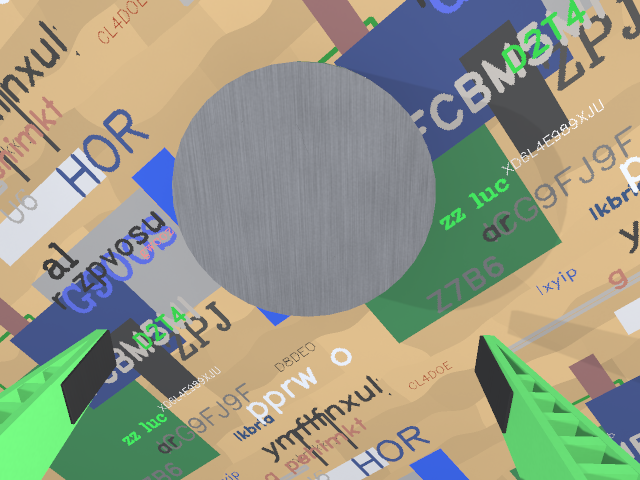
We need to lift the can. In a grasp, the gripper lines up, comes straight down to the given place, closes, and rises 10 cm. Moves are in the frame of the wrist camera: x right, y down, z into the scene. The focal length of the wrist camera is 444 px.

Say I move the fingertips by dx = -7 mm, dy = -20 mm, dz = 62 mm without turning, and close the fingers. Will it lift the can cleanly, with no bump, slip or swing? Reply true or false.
false
